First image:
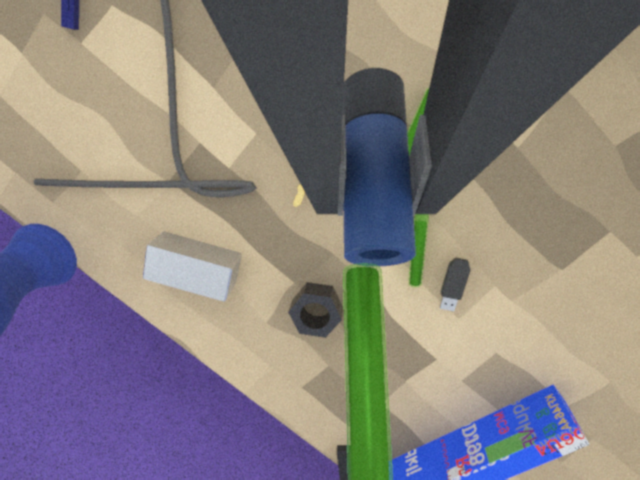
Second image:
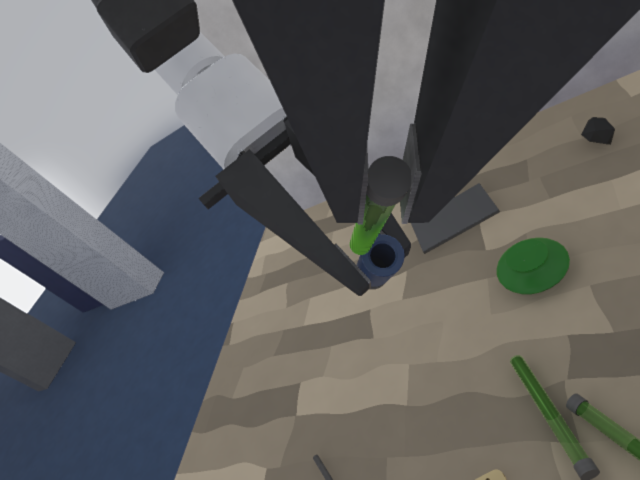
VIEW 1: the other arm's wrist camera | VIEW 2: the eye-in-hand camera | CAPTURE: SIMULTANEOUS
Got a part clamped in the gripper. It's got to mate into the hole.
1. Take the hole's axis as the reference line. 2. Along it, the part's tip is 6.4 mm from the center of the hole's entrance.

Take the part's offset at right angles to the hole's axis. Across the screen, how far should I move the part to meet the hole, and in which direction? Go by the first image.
5.2 mm to the right
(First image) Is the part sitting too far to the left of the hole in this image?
Yes
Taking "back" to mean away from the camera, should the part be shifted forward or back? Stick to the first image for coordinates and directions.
back
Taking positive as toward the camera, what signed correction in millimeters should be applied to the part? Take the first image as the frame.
-11.5 mm
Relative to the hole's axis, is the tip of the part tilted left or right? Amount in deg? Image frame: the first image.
Left, 1°
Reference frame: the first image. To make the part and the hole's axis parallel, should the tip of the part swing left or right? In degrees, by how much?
Right, 1°
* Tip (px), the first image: [362, 267]
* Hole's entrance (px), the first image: [379, 257]
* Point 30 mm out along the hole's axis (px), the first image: [383, 358]
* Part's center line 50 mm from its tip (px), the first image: [369, 467]
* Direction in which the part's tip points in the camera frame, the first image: [-0.01, -0.95, 0.32]
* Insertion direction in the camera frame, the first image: [0.00, -0.94, 0.34]
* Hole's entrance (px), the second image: [383, 255]
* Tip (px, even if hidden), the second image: [360, 244]
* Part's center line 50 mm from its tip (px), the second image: [371, 218]
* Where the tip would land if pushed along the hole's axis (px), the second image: [359, 247]
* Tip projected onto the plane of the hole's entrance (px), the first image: [361, 245]
